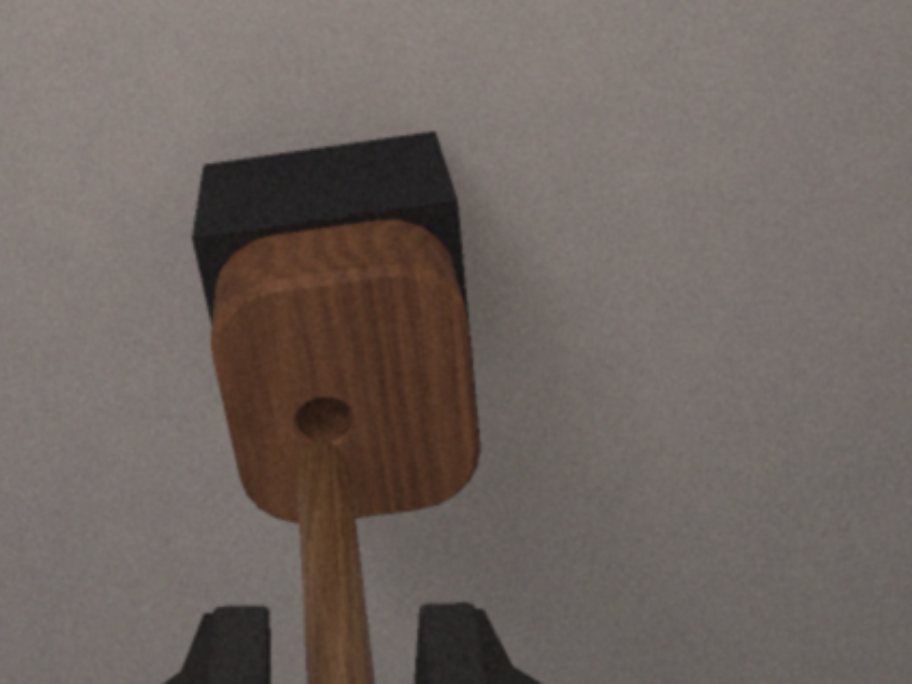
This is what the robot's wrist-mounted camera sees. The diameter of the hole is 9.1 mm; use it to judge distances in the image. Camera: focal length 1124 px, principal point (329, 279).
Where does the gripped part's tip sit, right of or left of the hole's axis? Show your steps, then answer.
Tip at (321, 449), hole at (324, 422)
Gap along the axis ≈ 6.9 mm
Pushed straight in, it lands at (320, 423)
Its miss has a component of 4.5 px left
Scale that way ≈ 6.07 px/mm
Offset = 4.5 / 6.07 = 0.7 mm
Answer: left
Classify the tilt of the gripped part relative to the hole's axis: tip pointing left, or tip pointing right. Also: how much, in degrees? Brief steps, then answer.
Tip at (321, 449)
30 mm back along its center line: (332, 576)
If it were straight, that would be at (327, 584)
The difference has a component of 4.4 px right
At about 7.36 px/mm, that's 4.4 / 7.36 = 0.6 mm
Its tail end leans asin(0.6 / 30) = 1° that way, so its tip points left
Answer: 1° left
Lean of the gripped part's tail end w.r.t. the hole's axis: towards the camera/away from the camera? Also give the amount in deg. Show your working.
If it were straight, the gripped part would be seen about 37° from end-on
It's seen about 35° from end-on
Its tail end leans 37 - 35 = 2° towards the camera, so its tip points away from the camera
Answer: 2° towards
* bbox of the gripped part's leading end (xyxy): [309, 438, 333, 458]
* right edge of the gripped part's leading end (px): (333, 448)
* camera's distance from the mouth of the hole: 18.7 cm
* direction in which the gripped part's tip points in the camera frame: [-0.05, -0.44, 0.90]
